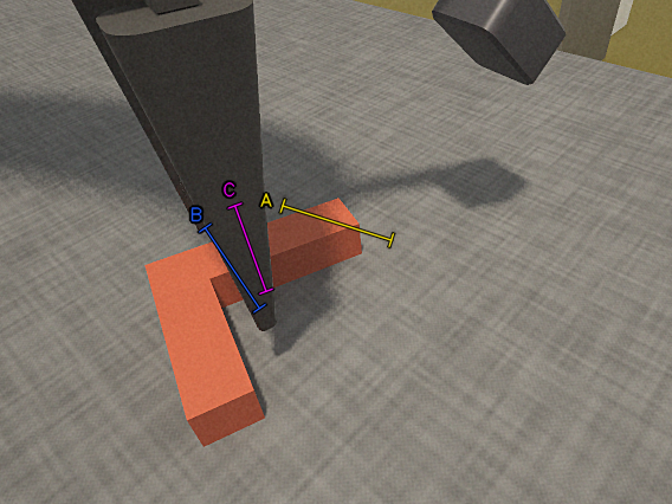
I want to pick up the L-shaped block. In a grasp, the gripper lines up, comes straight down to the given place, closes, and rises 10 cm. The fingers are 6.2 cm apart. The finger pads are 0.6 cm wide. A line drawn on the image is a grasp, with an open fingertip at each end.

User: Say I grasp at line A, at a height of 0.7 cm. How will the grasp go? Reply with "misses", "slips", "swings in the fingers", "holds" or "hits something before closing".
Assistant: slips
